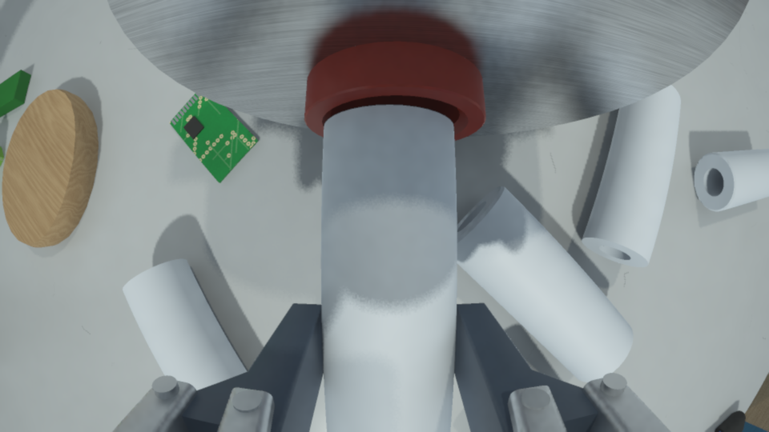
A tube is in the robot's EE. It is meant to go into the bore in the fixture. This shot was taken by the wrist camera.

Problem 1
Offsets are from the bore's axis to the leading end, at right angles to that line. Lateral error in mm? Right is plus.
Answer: -2 mm
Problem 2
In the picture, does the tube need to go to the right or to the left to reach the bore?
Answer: It needs to go to the right.
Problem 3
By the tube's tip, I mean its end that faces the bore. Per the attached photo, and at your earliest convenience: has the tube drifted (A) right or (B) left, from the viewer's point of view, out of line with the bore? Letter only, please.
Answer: B
